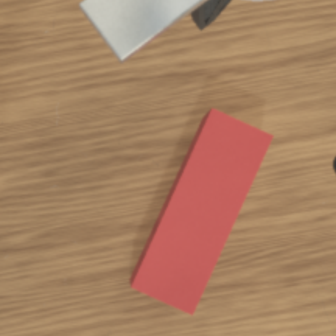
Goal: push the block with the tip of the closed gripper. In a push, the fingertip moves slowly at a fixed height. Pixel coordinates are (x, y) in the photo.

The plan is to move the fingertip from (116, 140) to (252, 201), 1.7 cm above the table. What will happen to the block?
It slides, and turns clockwise by about 45° (seen from above).
